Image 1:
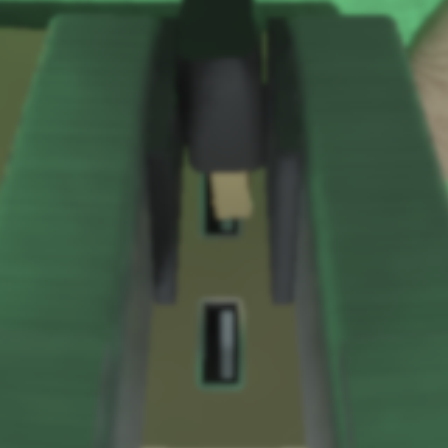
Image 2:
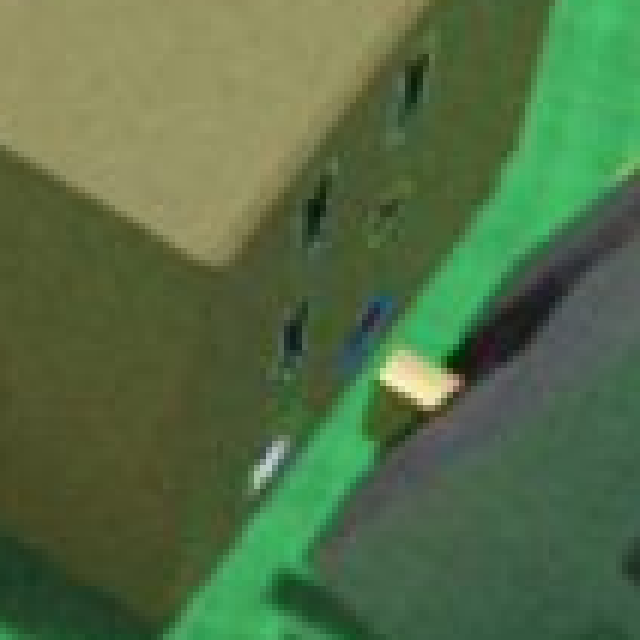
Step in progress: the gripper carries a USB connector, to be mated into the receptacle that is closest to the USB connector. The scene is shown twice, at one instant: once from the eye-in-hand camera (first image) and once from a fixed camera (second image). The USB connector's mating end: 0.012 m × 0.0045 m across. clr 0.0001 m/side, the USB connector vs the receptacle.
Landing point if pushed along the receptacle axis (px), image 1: [233, 217]
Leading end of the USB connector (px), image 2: [376, 388]
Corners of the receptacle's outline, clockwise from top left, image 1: [204, 162], [237, 162], [237, 235], [203, 235]

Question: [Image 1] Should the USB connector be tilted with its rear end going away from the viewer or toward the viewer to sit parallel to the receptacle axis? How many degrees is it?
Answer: Toward, 4°

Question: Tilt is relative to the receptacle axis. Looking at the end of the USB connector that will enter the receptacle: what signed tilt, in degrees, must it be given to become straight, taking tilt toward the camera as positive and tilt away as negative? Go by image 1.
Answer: -4°

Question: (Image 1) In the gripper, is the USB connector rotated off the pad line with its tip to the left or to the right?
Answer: Right
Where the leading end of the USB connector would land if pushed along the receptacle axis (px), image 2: [285, 335]

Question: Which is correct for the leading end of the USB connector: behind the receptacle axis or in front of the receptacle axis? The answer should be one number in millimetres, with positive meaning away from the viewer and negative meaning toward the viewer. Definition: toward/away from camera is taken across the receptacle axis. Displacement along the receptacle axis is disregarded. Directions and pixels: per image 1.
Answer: -3.3

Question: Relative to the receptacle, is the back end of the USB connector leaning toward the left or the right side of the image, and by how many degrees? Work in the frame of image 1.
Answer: Toward the left side, 4 degrees

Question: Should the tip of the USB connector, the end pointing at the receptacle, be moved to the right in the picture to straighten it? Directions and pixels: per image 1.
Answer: No
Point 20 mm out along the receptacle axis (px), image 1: [220, 121]
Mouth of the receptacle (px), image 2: [292, 340]
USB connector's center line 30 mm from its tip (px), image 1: [217, 29]
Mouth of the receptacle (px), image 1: [221, 198]
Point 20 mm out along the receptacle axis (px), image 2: [464, 441]
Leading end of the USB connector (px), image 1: [233, 181]
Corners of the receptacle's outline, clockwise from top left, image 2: [310, 291], [299, 354], [274, 387], [284, 325]
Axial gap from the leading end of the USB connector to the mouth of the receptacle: 10.5 mm

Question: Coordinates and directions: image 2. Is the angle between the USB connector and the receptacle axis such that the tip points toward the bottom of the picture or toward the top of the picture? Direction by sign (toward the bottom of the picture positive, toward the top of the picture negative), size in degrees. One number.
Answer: 2
